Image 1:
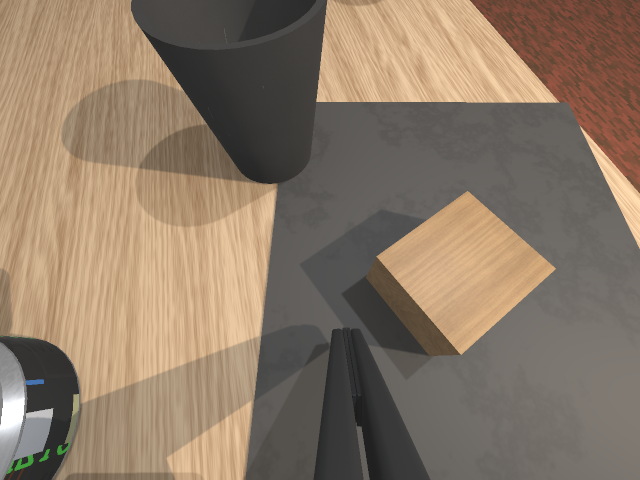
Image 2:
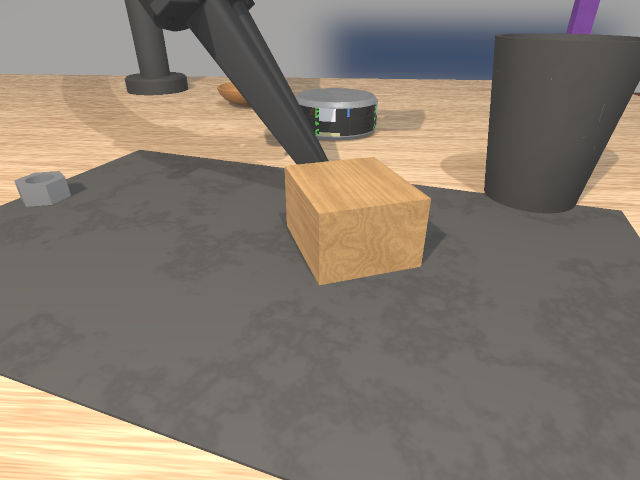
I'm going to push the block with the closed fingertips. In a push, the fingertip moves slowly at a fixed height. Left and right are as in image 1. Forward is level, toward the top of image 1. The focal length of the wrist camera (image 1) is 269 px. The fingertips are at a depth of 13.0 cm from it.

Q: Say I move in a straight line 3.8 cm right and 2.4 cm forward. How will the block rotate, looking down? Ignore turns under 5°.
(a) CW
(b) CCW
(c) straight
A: c
